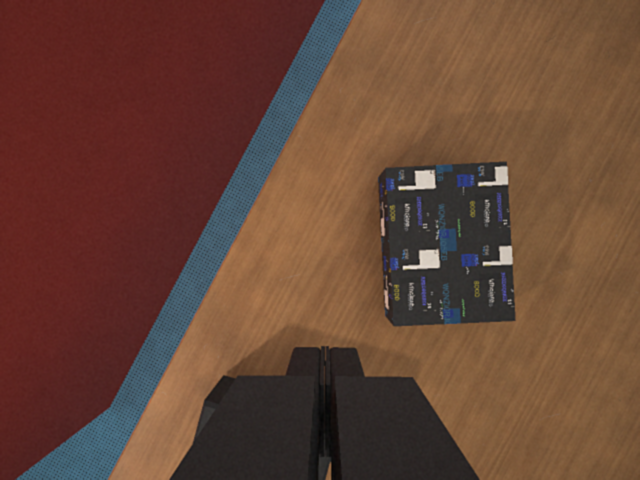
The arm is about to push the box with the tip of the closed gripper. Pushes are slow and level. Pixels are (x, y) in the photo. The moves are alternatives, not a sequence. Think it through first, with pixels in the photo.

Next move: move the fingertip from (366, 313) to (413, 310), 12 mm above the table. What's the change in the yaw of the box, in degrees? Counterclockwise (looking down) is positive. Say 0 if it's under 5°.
Center of mass: (441, 243)
Looking along the push, its line passes 63 mm right of the center of mass.
Pushing on the right turns it counterclockwise.
Answer: 19

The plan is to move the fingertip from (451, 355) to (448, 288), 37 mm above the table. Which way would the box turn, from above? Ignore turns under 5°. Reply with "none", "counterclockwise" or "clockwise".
Center of mass: (441, 243)
Looking along the push, its line passes 2 mm left of the center of mass.
That leaves almost no lever to turn it.
Answer: none

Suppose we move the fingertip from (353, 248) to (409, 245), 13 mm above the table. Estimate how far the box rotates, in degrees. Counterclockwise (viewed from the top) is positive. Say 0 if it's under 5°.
Center of mass: (441, 243)
The line of the push goes through the center of mass.
That leaves almost no lever to turn it.
Answer: 0

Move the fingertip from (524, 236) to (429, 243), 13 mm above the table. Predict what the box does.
Center of mass: (441, 243)
Looking along the push, its line passes 1 mm right of the center of mass.
That leaves almost no lever to turn it.
Answer: It slides along with almost no turn.

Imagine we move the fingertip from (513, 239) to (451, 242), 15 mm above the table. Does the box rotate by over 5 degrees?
Center of mass: (441, 243)
Looking along the push, its line passes 1 mm right of the center of mass.
That leaves almost no lever to turn it.
Answer: No.

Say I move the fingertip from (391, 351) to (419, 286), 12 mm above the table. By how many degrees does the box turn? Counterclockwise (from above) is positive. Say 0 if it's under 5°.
Center of mass: (441, 243)
The line of the push goes through the center of mass.
That leaves almost no lever to turn it.
Answer: 0

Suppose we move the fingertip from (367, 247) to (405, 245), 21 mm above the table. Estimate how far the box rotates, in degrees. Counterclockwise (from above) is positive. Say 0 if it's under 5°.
Center of mass: (441, 243)
The line of the push goes through the center of mass.
That leaves almost no lever to turn it.
Answer: 0

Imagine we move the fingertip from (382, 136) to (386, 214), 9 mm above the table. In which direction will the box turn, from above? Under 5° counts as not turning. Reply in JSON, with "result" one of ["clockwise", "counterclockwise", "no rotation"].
Center of mass: (441, 243)
Looking along the push, its line passes 48 mm right of the center of mass.
Pushing on the right turns it counterclockwise.
Answer: {"result": "counterclockwise"}
